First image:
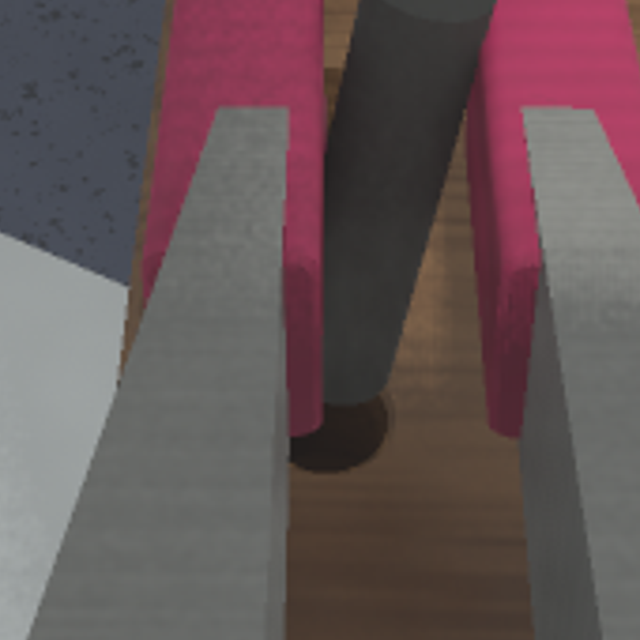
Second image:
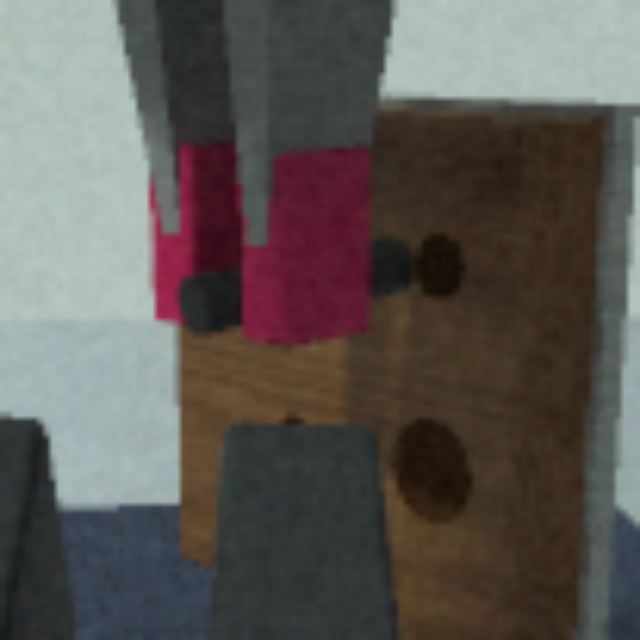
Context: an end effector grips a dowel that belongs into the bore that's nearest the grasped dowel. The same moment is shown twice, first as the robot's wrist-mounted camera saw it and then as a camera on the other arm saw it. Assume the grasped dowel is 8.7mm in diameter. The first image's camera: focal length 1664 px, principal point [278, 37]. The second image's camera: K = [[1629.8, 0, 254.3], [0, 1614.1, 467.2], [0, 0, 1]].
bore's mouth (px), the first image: [325, 414]
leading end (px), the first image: [334, 362]
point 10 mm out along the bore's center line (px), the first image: [327, 335]
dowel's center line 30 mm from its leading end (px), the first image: [414, 49]
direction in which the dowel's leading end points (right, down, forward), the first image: [-0.16, 0.81, 0.57]
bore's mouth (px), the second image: [437, 266]
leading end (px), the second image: [397, 264]
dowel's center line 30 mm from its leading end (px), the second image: [225, 299]
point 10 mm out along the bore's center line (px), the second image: [391, 271]
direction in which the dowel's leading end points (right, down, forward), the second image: [0.86, -0.23, 0.46]
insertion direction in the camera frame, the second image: [0.77, -0.16, 0.62]
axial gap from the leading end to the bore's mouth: 8.0 mm
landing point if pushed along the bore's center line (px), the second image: [434, 259]
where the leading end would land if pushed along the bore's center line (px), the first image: [333, 424]
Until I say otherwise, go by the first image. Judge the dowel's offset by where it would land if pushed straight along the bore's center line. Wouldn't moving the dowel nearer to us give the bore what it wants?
No
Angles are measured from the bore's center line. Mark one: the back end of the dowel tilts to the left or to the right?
right
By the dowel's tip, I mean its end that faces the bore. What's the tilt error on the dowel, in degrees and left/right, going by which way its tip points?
9° left
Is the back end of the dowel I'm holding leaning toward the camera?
No.
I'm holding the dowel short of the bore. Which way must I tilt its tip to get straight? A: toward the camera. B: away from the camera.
B
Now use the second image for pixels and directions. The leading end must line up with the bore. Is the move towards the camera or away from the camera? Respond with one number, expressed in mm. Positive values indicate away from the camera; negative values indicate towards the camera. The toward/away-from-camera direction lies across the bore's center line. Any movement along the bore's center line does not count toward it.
-0.4
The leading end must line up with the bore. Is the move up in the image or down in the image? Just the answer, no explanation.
down
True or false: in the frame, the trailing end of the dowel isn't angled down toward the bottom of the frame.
False
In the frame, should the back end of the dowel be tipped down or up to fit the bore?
up
